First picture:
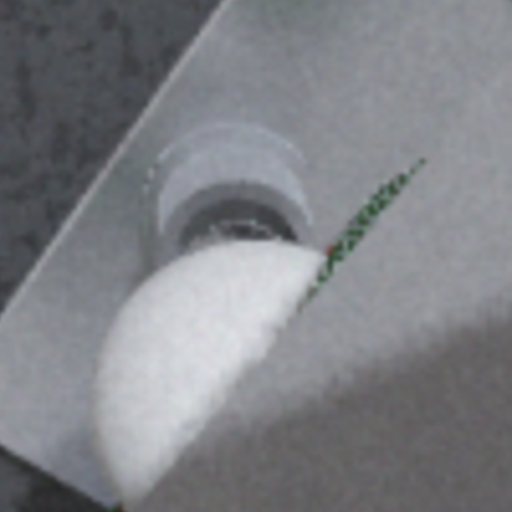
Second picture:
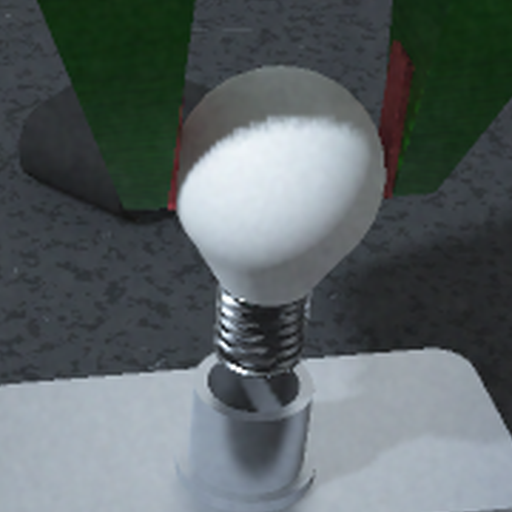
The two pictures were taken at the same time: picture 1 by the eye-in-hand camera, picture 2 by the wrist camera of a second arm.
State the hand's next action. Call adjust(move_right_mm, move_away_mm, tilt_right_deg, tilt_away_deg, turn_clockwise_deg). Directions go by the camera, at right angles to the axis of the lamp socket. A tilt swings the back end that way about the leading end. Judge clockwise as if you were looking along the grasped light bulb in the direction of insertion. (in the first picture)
adjust(0.2, 0.0, 0, 0, 0)
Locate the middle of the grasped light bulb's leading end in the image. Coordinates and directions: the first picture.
(238, 277)
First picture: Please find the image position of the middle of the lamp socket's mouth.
(237, 257)
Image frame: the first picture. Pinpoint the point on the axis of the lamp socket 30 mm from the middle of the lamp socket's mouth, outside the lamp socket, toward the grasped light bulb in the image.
(252, 370)
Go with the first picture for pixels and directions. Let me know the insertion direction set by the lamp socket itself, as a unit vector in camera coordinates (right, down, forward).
[-0.03, -0.36, 0.93]
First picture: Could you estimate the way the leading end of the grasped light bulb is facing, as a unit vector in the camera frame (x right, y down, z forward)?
[-0.02, -0.35, 0.94]
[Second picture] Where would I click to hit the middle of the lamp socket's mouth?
(253, 382)
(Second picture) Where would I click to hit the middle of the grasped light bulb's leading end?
(257, 351)
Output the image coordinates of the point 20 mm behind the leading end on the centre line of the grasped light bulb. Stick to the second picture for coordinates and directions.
(269, 243)
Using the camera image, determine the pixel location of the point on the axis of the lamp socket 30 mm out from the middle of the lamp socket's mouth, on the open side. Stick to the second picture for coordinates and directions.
(271, 220)
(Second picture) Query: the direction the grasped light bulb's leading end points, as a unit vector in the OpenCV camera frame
[0.00, 0.76, 0.66]
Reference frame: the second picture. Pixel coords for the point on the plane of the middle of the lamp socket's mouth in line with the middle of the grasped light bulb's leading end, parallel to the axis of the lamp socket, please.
(254, 383)
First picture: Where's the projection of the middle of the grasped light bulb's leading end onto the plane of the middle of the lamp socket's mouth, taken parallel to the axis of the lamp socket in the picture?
(236, 257)
